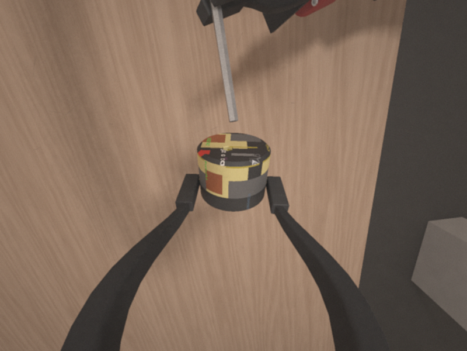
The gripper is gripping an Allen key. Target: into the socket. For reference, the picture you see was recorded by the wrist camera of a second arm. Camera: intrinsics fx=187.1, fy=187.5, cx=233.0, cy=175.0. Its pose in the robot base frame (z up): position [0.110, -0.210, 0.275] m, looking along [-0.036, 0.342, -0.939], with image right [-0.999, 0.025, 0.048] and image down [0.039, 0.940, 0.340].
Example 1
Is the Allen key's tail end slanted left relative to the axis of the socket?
yes
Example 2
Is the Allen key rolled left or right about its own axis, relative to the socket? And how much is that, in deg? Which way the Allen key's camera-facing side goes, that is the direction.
Unclear from this view: somewhere between 9° left and 39° right. I'd look again from closer, or from another side.
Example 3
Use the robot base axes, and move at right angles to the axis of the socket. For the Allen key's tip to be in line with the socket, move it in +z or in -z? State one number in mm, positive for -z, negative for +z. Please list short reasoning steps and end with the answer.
Move right ≈ -2.9 mm, along [-1.00, 0.05, 0.04]
Move away from the camera ≈ -0.1 mm, along [-0.05, -0.24, -0.97]
z: -2.9 × 0.04 + -0.1 × -0.97 = 0.0 mm
Final answer: 0.0
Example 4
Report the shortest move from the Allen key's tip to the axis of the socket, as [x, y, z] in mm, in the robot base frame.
[2.9, -0.1, -0.1]
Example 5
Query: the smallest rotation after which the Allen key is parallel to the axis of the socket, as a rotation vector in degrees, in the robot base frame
[-24, -1, -10]
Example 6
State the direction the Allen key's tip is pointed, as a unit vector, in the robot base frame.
[-0.13, 0.98, 0.18]
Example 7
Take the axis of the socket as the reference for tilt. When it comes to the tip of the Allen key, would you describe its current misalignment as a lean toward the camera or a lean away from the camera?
Toward
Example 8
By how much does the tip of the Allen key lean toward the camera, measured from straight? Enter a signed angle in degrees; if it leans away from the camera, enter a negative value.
24°
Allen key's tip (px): [233, 121]
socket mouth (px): [227, 148]
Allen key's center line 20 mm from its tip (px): [227, 79]
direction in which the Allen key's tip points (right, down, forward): [0.16, 0.97, 0.17]
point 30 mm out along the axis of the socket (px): [228, 89]
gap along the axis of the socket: 14.9 mm
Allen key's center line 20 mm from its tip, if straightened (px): [234, 77]
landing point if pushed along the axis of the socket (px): [232, 148]
